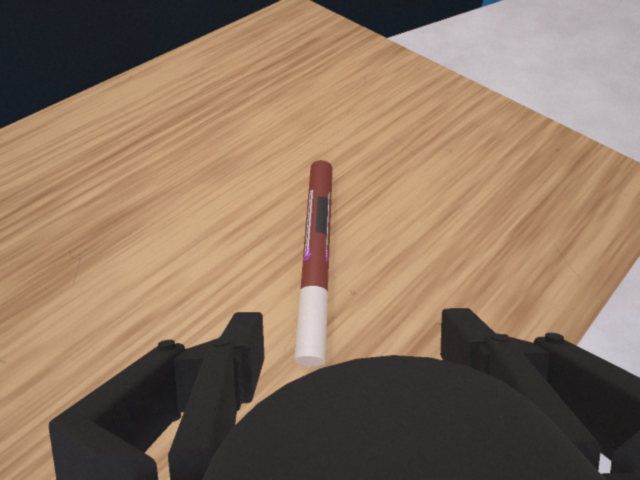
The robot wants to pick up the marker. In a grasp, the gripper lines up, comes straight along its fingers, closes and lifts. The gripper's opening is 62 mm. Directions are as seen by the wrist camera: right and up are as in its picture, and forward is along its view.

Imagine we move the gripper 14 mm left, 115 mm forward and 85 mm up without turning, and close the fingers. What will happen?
The fingers miss it, and close on air.

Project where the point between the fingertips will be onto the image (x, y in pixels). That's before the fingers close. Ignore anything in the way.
(315, 158)

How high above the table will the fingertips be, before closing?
36 mm

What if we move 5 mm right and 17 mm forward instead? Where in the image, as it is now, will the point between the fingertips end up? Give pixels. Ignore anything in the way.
(362, 324)

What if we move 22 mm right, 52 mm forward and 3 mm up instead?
(388, 304)
